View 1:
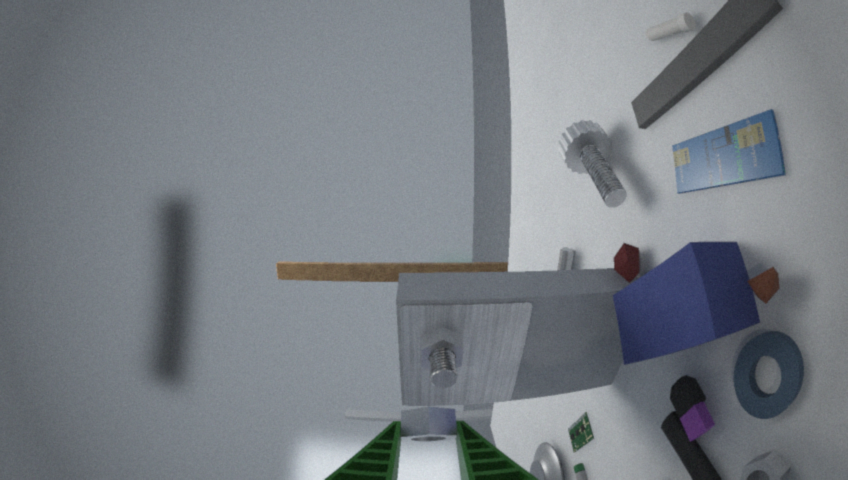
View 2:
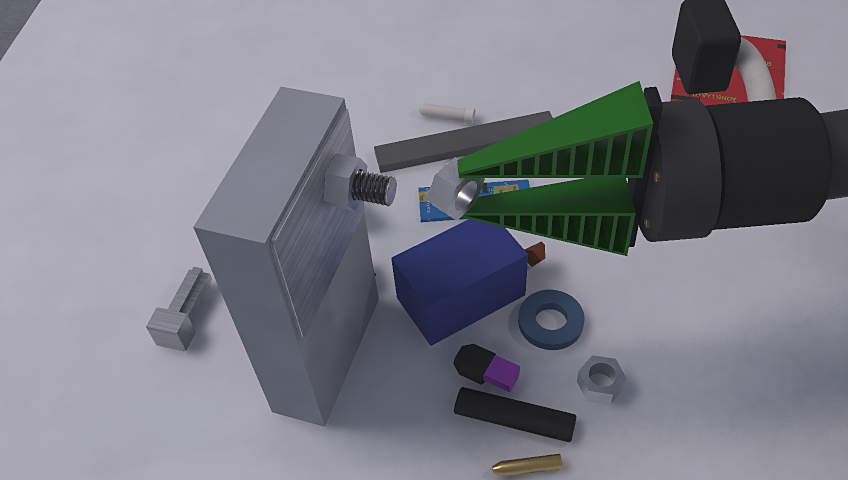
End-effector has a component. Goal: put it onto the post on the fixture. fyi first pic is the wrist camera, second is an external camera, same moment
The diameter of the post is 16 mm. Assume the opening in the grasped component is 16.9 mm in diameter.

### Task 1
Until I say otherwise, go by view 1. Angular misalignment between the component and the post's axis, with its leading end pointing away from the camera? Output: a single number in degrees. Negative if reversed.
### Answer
-24
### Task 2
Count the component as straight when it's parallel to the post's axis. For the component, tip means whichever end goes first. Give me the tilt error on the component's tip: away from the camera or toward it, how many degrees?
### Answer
Toward the camera, 24°
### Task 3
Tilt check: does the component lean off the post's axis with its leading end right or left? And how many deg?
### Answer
1° right
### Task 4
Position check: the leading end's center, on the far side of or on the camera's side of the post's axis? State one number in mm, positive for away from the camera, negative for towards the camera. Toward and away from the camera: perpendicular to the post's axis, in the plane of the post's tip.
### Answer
-5.2
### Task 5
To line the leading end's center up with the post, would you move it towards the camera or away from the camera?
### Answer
Away
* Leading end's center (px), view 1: (427, 413)
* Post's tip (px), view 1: (444, 379)
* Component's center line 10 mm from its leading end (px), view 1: (428, 432)
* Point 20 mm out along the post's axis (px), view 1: (446, 406)
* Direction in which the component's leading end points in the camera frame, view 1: [-0.03, -0.71, 0.70]
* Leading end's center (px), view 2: (445, 182)
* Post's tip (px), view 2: (392, 191)
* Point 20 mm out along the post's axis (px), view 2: (429, 199)
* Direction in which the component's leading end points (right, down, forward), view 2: [-0.74, -0.51, 0.43]
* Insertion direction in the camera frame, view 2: [-0.95, -0.21, 0.23]
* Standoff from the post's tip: 27.8 mm
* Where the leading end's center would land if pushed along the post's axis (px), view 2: (393, 172)
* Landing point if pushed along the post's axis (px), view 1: (426, 374)
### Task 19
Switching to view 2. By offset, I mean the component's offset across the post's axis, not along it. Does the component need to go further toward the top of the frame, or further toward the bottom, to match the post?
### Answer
Further toward the bottom
